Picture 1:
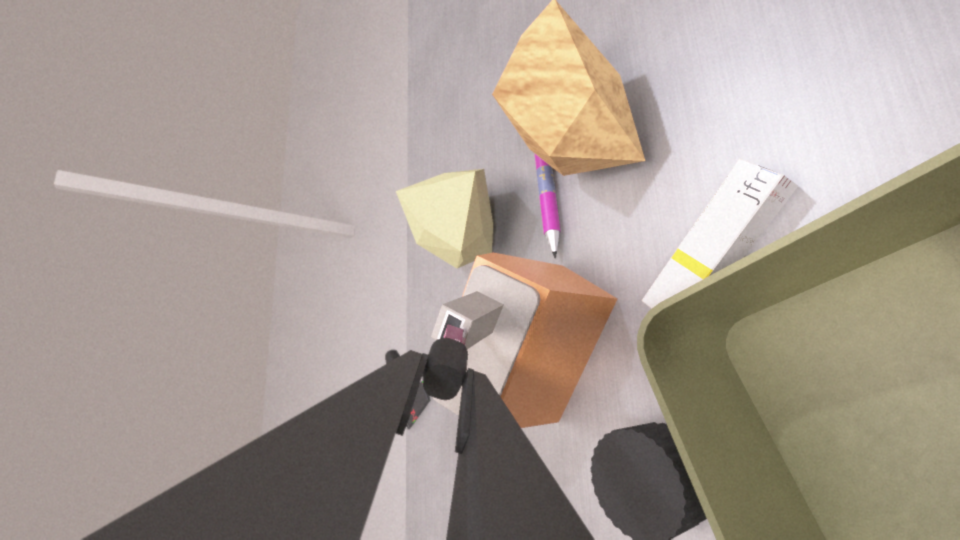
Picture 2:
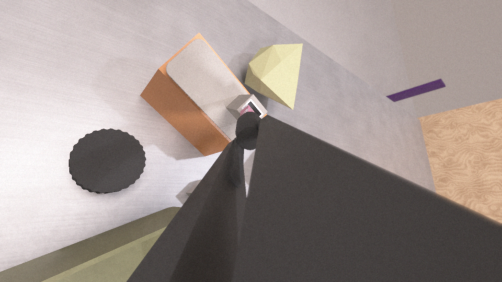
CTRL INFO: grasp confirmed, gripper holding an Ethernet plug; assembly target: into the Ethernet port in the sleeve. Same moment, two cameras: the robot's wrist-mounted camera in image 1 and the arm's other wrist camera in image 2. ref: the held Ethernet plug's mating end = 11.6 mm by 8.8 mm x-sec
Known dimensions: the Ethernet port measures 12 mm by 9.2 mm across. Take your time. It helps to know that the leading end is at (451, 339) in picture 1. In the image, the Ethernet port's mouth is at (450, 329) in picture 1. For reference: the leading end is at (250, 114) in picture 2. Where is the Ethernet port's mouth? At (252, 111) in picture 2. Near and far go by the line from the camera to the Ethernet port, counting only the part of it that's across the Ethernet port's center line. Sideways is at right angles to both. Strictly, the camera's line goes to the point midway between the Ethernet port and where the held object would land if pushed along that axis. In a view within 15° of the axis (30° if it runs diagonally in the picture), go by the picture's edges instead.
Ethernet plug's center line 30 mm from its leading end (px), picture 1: (443, 376)
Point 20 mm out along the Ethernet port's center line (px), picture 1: (425, 342)
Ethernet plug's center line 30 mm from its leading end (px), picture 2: (250, 135)
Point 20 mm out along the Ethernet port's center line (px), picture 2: (263, 113)
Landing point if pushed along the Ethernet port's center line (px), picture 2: (247, 113)
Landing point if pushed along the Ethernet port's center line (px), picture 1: (457, 335)
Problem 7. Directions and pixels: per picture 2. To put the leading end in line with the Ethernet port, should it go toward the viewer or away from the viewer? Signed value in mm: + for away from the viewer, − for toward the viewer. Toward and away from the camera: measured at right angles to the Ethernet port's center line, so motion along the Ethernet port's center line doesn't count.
3.1
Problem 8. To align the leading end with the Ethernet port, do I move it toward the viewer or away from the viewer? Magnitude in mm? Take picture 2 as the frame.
Away, 3.1 mm
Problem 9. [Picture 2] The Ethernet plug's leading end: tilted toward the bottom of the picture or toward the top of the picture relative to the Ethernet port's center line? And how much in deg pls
Up, 20 degrees
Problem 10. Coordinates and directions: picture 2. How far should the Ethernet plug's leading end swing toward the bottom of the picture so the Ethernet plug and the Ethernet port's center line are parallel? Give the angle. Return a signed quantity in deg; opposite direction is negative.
20
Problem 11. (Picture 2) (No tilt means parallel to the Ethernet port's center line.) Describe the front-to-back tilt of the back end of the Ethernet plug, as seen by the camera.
Leaning toward the camera
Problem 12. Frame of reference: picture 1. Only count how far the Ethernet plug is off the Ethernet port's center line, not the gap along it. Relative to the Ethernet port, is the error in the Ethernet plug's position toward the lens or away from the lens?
Toward the lens
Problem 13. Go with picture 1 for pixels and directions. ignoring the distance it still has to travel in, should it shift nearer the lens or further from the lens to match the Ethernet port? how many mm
further from the lens, 1.5 mm
